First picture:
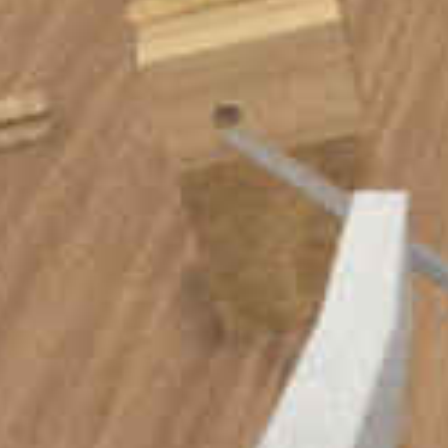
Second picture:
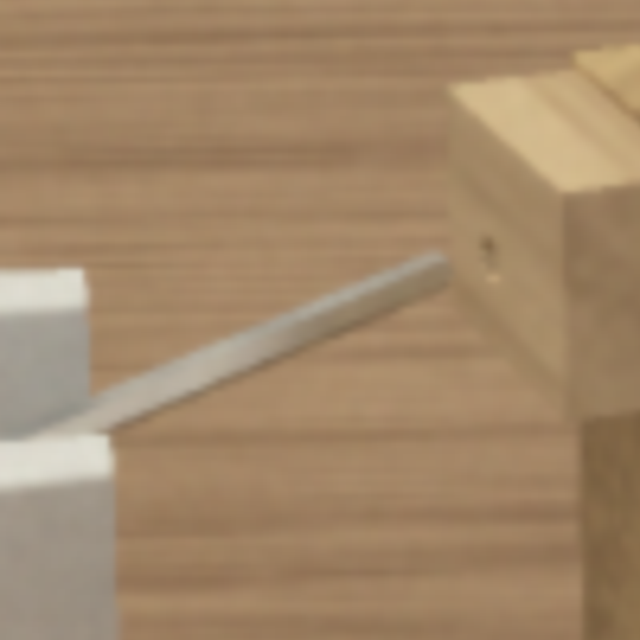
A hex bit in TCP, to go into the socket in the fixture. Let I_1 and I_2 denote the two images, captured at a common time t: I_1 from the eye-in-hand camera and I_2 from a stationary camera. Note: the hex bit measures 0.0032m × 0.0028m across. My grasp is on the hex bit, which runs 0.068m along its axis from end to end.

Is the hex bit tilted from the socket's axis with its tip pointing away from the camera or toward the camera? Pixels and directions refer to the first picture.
Away
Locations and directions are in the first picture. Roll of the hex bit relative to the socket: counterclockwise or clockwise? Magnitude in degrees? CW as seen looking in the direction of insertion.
Unclear from this view: probably between 39° clockwise and 2° counterclockwise. A closer look or another angle would help.
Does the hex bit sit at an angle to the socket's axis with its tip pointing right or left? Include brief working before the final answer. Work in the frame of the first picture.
Tip at (234, 133)
30 mm back along its center line: (372, 225)
If it were straight, that would be at (250, 272)
The difference has a component of 127.5 px right
At about 8.57 px/mm, that's 127.5 / 8.57 = 14.9 mm
Its rear end leans asin(14.9 / 30) = 30° that way, so its tip points left
Answer: Left
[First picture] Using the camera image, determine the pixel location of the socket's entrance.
(227, 117)
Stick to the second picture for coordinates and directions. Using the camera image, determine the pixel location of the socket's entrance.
(489, 258)
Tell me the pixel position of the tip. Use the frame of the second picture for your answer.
(441, 270)
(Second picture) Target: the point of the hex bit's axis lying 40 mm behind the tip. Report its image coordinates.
(74, 427)
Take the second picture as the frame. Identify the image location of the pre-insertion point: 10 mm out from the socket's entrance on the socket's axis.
(365, 276)
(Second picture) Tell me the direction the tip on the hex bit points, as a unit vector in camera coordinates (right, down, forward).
[0.61, -0.20, 0.76]
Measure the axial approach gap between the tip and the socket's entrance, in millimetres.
4.1 mm
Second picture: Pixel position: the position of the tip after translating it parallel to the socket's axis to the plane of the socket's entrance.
(492, 262)
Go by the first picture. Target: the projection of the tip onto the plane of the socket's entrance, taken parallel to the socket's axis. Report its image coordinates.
(232, 116)
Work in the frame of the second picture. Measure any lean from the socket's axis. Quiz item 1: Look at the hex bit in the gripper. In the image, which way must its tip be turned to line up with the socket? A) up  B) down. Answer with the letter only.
B
